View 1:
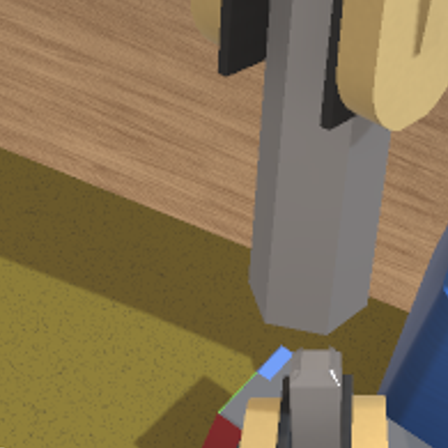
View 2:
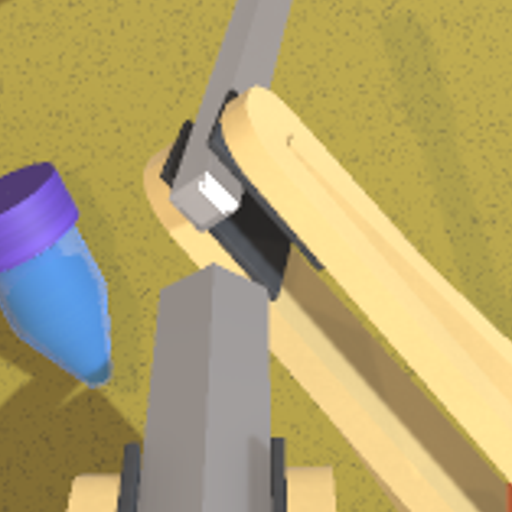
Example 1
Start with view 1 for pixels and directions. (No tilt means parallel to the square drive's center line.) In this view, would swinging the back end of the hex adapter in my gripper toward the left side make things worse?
No

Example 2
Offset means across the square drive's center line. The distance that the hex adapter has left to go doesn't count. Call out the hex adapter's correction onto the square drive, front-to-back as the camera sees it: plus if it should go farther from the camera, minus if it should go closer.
+6.0 mm

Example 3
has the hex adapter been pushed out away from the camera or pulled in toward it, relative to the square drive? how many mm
pulled in toward the camera, 6.0 mm

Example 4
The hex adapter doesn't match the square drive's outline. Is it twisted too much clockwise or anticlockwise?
clockwise

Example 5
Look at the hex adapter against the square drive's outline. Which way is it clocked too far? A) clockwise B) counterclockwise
A

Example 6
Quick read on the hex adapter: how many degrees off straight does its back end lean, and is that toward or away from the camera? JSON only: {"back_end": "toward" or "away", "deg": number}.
{"back_end": "toward", "deg": 4}

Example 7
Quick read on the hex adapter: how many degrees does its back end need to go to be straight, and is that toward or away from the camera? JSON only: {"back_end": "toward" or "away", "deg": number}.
{"back_end": "away", "deg": 4}

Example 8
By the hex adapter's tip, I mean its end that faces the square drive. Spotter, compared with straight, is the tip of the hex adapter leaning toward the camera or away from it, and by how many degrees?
Away from the camera, 4°

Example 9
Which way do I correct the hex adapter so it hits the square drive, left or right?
right

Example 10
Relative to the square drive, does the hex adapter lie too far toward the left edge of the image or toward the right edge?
It lies too far toward the left edge.

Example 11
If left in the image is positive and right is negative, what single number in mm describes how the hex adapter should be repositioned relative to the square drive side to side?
-0.6 mm
